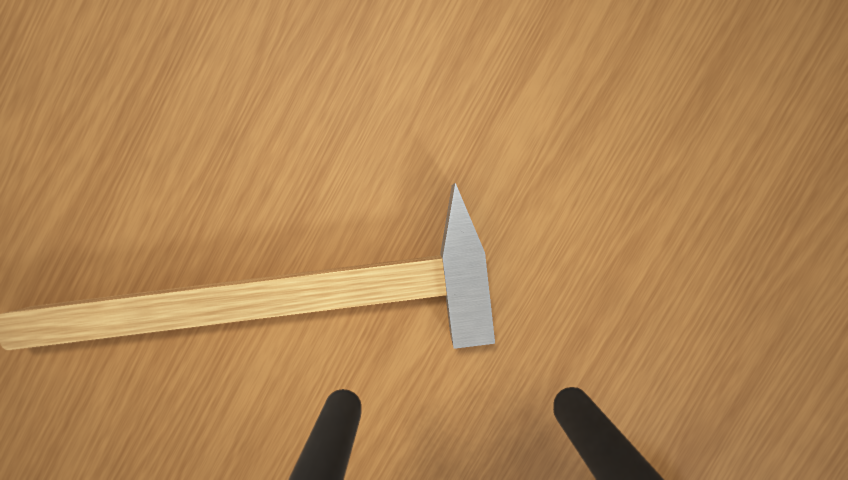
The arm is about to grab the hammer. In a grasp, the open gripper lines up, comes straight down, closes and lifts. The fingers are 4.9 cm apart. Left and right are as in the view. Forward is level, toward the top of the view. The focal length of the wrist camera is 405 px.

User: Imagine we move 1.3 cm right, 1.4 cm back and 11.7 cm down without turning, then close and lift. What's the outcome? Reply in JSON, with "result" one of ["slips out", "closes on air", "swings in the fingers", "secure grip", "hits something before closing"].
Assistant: {"result": "secure grip"}
